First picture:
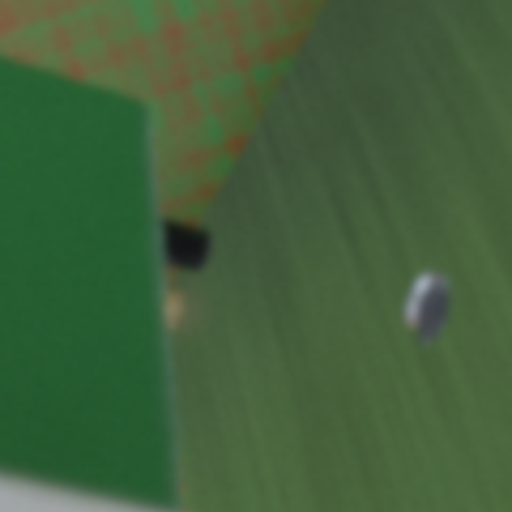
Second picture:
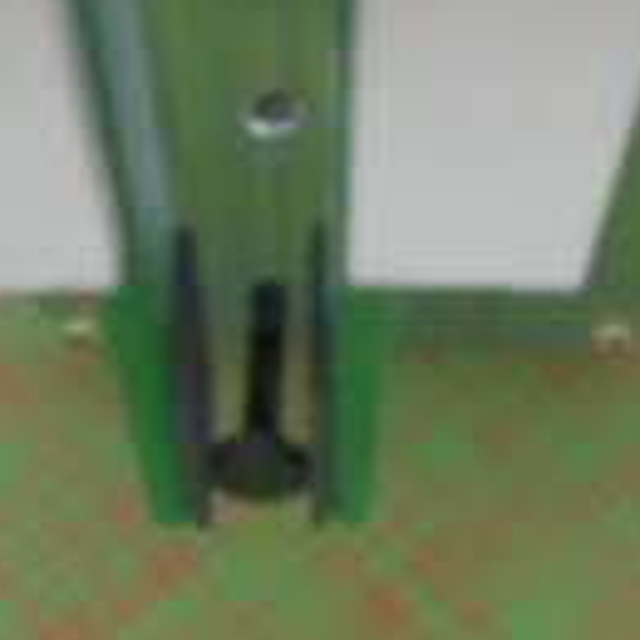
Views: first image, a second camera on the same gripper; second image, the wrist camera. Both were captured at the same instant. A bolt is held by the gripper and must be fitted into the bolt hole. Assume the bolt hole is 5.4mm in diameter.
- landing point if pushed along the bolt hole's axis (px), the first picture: (422, 297)
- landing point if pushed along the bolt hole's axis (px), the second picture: (273, 122)
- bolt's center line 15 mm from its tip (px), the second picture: (261, 416)
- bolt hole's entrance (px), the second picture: (272, 113)
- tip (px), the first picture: (202, 251)
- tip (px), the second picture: (269, 288)
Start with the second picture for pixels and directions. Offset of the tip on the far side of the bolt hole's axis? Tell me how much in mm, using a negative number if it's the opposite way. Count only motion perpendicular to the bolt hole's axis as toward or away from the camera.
2
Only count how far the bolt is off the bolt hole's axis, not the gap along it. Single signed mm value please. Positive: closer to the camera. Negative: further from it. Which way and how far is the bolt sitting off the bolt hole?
-2
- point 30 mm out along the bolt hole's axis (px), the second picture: (267, 336)
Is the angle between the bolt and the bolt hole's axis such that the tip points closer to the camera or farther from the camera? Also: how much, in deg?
1 degree closer
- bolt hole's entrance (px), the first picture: (428, 308)
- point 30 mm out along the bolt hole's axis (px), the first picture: (128, 247)
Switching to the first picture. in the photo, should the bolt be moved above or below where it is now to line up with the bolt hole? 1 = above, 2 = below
2
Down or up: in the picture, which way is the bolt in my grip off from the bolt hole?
up
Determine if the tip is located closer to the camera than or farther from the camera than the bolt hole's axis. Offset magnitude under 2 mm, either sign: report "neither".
neither
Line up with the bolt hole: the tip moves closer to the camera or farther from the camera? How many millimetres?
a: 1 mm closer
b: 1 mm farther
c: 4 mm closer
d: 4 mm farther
a
